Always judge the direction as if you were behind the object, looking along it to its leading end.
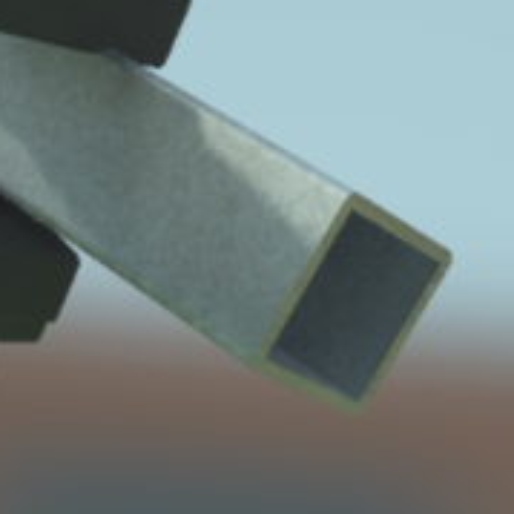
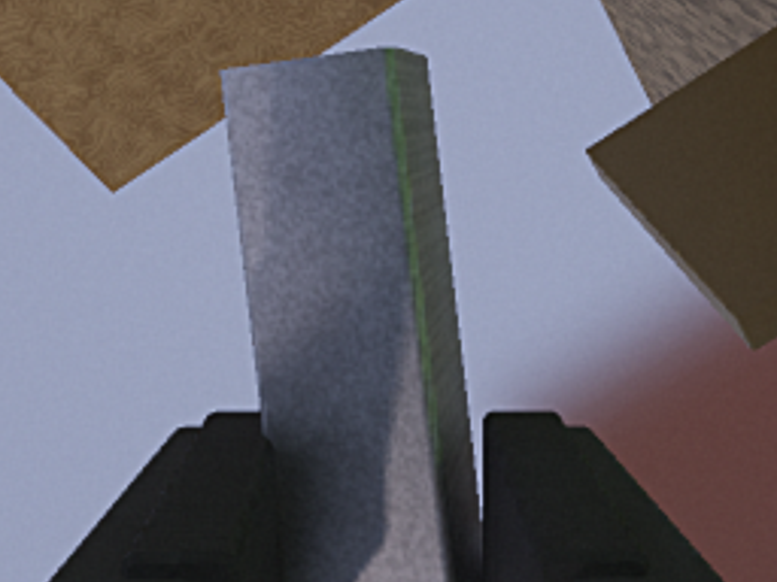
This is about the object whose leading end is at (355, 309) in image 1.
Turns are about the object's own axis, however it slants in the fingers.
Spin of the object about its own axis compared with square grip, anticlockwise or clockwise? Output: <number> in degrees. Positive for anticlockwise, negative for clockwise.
14
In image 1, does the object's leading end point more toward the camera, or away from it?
toward
